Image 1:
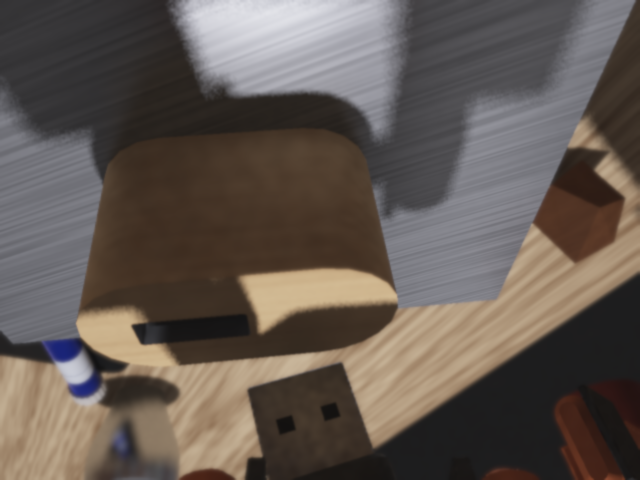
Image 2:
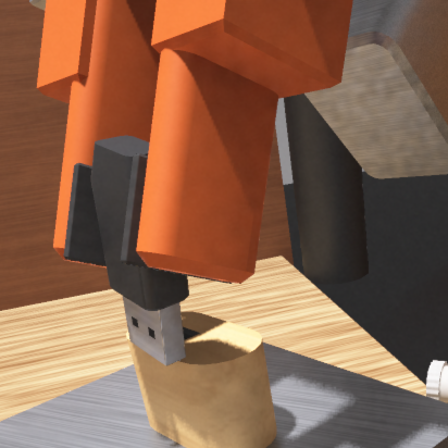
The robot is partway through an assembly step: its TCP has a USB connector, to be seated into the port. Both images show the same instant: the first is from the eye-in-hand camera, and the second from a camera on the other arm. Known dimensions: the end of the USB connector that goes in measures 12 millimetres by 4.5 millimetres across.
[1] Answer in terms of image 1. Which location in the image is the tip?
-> [295, 381]
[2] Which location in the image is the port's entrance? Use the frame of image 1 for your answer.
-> [192, 330]
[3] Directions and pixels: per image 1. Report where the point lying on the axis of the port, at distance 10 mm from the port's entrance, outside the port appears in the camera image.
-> [188, 418]
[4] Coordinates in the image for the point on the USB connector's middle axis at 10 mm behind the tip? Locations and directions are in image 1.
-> [319, 461]
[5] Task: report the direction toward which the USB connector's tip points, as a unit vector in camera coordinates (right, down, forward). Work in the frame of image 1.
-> [-0.29, -0.75, 0.59]
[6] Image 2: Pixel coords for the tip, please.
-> [157, 349]
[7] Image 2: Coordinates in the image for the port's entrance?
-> [174, 331]
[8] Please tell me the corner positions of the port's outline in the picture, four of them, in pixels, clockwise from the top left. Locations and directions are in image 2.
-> [148, 329], [167, 321], [200, 333], [181, 341]
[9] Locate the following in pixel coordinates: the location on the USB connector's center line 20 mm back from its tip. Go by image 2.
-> [143, 250]
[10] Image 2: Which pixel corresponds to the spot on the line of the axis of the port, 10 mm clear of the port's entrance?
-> [163, 285]
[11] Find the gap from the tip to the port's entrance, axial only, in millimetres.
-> 2 mm
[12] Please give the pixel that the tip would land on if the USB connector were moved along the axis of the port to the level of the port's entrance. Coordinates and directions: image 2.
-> [160, 361]
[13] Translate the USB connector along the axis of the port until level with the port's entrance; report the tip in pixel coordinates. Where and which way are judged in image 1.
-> [294, 362]
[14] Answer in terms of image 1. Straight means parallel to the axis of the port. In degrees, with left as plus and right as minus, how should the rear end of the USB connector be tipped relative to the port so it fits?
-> +11°
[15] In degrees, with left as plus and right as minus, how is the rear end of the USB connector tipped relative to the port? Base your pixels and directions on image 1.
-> -11°
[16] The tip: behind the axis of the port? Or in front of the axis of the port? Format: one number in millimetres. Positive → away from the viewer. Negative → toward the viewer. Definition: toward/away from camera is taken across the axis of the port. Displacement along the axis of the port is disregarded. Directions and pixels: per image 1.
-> 9
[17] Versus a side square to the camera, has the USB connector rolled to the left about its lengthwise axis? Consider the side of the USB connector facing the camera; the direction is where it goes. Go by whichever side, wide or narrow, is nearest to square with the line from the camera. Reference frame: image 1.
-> No
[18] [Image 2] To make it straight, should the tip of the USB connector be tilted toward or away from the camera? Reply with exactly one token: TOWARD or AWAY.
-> TOWARD
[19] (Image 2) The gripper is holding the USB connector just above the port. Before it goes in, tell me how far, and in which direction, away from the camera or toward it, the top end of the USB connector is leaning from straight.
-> 10 degrees, toward the camera
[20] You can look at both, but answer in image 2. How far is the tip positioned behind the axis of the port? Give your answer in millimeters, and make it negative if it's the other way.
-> -14
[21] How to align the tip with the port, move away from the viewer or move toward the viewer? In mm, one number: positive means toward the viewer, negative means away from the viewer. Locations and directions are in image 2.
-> -14
